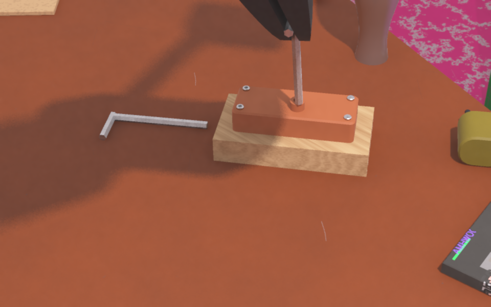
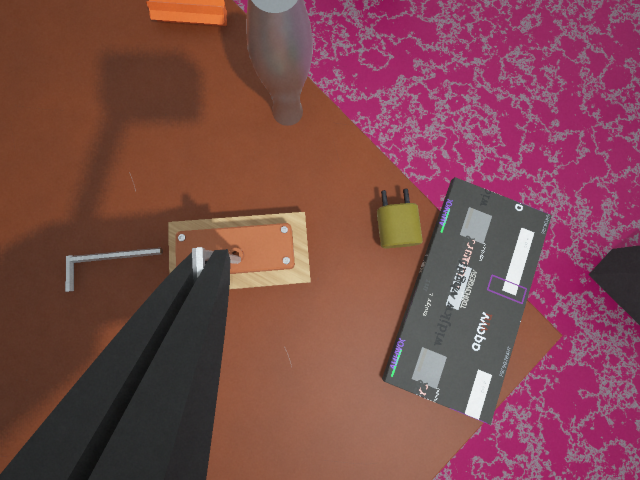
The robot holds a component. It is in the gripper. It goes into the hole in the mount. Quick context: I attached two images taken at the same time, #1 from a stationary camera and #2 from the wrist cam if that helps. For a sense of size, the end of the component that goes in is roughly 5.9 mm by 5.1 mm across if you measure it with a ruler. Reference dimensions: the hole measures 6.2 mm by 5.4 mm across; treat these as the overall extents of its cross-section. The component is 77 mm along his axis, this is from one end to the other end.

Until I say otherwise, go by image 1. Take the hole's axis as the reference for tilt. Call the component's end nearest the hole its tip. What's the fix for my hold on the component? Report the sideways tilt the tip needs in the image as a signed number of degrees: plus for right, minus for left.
-3.4°

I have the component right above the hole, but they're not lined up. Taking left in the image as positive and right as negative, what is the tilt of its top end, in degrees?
3.4°

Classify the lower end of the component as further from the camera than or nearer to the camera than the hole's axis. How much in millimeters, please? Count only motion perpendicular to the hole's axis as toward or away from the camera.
Nearer, 4 mm

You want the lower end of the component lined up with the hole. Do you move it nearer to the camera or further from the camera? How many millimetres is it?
Further, 4 mm

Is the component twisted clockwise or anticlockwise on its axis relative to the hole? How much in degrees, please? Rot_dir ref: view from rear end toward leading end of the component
Can't tell exactly from this view: somewhere between 18.0 degrees clockwise and 11.0 degrees anticlockwise. I'd look again from closer, or from another side.

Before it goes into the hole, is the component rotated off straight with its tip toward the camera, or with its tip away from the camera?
It's rotated with its tip away from the camera.

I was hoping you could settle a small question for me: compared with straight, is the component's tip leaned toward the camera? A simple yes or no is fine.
No

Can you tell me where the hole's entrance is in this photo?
[297, 100]

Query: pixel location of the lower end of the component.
[298, 103]

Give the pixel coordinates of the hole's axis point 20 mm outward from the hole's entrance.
[298, 76]

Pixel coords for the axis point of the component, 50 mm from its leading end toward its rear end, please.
[295, 42]

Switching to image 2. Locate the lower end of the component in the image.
[237, 259]

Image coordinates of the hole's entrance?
[235, 254]

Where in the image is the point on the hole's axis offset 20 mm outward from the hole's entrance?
[228, 251]

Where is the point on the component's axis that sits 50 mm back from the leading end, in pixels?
[214, 256]

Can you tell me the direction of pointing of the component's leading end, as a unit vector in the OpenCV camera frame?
[0.01, 0.10, 1.00]

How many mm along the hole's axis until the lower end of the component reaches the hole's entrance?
0 mm

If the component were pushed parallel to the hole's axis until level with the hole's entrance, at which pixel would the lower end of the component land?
[237, 259]

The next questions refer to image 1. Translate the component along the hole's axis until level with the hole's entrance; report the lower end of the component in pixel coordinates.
[298, 103]
